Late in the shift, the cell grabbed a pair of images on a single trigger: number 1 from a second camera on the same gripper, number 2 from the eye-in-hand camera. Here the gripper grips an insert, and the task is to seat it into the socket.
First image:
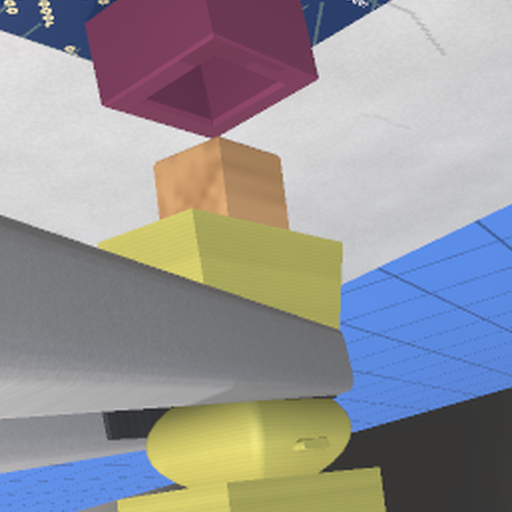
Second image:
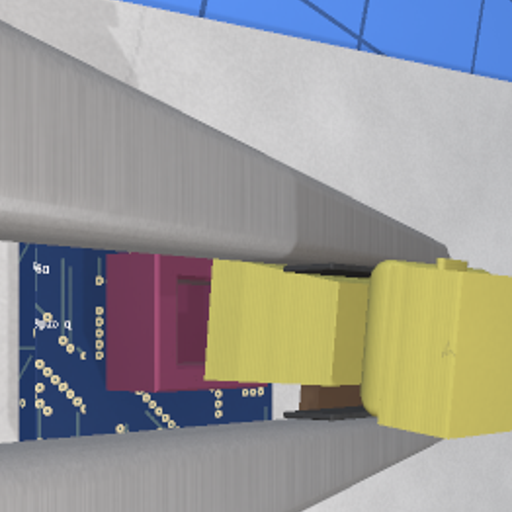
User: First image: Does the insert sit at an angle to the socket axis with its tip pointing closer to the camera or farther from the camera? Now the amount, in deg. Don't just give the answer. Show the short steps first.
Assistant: If it were straight, the insert would be seen about 67° from end-on
It's seen about 70° from end-on
Its back end leans 70 - 67 = 3° farther from the camera, so its tip points closer to the camera
Answer: Closer, 3 degrees
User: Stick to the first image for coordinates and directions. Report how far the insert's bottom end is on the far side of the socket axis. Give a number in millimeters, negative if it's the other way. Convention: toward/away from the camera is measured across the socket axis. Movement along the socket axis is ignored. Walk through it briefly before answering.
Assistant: The first image: tip at (217, 158), socket at (213, 93)
The second image: tip at (242, 312), socket at (216, 322)
Let g be the gap along the axis, d the offset away from the first image's camera, and s the offset to the right in the first image
s ≈ -1.4 mm
In the first image it looks 8.2 mm out along the axis: 0.89 g + 0.45 d = 8.2
In the second image it looks -1.5 mm across the axis (down is positive): 0.66 d - 0.75 s = -1.5
Solving: g = 11.2 mm, d = -3.9 mm
Answer: -3.9
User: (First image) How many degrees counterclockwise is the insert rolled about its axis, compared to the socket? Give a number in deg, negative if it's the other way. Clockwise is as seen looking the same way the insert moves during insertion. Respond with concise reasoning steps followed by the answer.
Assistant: Across its tip, its midline runs from (187, 170) to (248, 145)
Matched to the socket, that would run from (187, 170) to (248, 145)
So it's rolled about 0°
Answer: 0
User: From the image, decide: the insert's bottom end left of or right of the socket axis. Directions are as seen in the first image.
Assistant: Left
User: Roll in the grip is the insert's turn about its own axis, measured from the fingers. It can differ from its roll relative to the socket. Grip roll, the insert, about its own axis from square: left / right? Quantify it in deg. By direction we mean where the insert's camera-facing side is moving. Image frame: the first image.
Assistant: 0 degrees
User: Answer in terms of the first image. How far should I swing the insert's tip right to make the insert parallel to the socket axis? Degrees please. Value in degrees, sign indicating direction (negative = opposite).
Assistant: -5
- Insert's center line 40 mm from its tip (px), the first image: (253, 454)
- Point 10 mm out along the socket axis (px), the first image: (228, 160)
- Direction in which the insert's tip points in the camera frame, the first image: [-0.14, -0.99, 0.10]
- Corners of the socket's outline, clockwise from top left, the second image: (179, 279), (249, 283), (249, 363), (179, 364)
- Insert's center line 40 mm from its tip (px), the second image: (445, 341)
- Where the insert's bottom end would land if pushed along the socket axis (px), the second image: (195, 313)
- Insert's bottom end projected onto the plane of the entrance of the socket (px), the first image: (200, 82)
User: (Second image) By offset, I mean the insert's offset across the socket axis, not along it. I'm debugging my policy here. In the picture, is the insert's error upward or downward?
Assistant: Upward
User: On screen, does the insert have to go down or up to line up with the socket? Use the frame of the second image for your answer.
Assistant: Down
